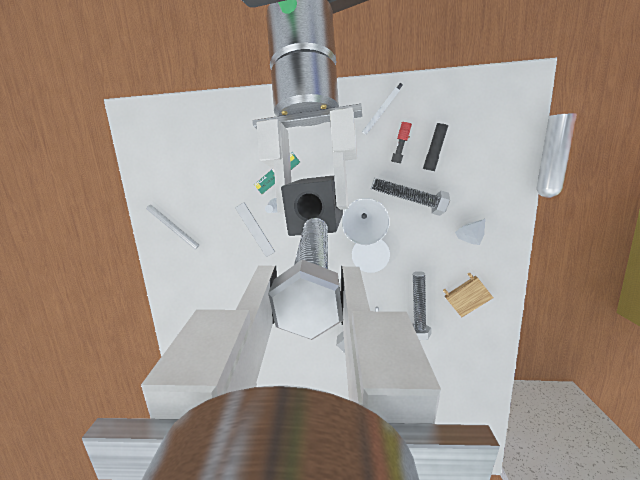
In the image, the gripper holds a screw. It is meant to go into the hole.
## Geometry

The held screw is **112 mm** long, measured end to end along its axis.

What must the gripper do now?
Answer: Swing the screw's tail end 7° to the left and 4° toward the top of the picture, pivoting on its tip. Shift the screw 7 mm to the left and 17 mm toward the top of the picture. Then slide it straight in.

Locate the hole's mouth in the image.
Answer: (309, 206)

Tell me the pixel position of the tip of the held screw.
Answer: (315, 229)

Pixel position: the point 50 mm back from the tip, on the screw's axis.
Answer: (312, 253)

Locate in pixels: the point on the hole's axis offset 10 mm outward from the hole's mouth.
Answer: (306, 208)

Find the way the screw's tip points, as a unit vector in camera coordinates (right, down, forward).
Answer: [0.02, -0.35, 0.94]

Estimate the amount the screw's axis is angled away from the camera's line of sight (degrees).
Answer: 18°

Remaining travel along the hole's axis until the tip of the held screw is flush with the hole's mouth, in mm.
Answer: Can't tell exactly when looking along the axis: roughly 1 to 26 mm. A look from the side would help.

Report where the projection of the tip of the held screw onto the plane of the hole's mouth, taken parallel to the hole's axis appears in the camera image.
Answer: (317, 226)
